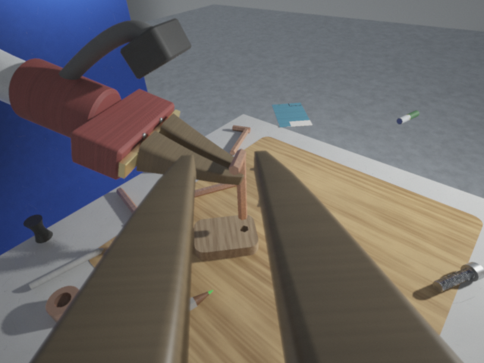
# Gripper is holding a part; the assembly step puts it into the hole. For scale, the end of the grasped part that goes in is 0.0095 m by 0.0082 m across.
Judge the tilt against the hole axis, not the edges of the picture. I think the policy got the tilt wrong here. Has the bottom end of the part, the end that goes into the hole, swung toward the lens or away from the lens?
toward
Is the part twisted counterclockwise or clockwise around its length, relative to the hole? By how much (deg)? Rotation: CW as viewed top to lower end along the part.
Hard to tell from this view: probably between 29° clockwise and 6° counterclockwise. A closer look or another angle would help.
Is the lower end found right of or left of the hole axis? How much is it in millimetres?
1.1 mm left
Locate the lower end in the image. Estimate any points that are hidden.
[242, 217]
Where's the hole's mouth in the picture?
[244, 228]
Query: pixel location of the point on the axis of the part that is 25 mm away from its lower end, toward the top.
[242, 197]
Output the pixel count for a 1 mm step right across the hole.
1.0
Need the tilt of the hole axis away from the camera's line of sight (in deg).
42
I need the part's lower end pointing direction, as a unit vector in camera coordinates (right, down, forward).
[0.06, 0.81, 0.58]
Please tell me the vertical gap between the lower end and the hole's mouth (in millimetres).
17.6
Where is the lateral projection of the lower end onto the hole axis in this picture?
[243, 217]
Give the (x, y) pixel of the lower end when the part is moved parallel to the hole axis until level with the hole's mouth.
[243, 229]
